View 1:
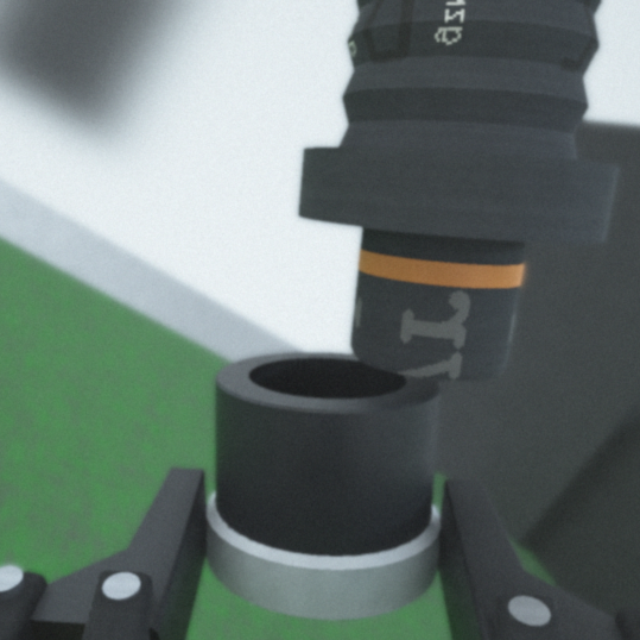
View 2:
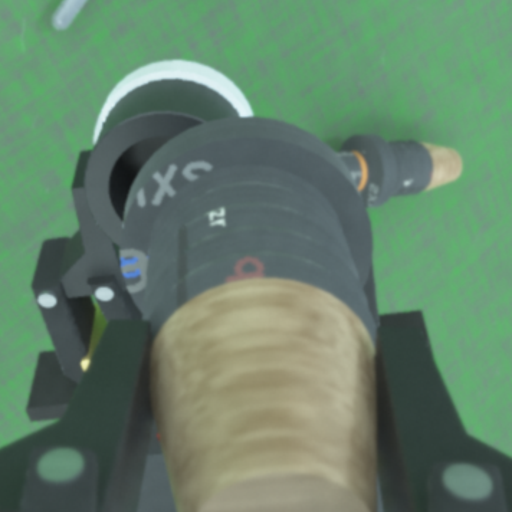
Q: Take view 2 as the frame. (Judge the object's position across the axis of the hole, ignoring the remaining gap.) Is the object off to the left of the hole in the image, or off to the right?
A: It's off to the right.
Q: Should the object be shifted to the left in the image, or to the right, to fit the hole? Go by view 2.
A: It should be shifted to the left.
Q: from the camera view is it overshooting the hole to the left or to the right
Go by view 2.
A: to the right
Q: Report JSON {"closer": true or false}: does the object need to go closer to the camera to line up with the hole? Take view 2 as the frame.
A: {"closer": false}
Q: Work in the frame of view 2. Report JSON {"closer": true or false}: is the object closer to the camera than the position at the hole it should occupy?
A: {"closer": true}
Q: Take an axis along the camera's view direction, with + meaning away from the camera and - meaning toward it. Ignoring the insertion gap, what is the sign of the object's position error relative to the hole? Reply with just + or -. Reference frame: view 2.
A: -
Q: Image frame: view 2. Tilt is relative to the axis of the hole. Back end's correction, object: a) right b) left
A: b
